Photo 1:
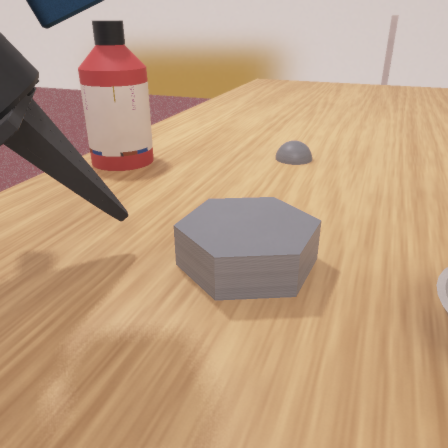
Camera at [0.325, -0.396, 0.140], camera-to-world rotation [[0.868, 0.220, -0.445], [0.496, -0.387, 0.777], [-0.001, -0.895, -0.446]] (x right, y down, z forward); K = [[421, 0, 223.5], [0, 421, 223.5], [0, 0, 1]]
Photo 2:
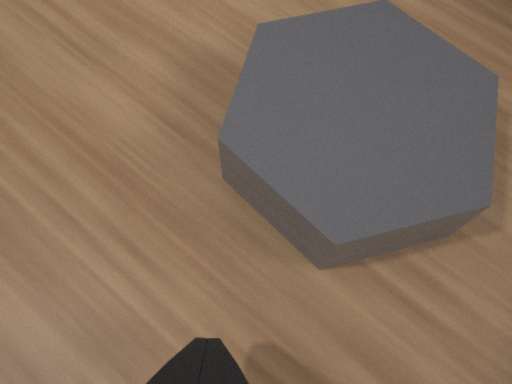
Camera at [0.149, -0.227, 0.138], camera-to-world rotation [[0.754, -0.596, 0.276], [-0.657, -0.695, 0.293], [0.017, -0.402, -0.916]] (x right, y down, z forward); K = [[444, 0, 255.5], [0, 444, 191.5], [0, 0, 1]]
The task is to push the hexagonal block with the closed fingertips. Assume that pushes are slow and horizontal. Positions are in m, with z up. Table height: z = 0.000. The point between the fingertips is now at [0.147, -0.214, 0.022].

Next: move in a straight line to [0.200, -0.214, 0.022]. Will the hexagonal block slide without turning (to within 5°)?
No.

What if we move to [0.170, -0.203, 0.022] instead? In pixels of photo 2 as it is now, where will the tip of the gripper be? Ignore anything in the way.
[247, 257]

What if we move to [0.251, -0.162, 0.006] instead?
[338, 51]
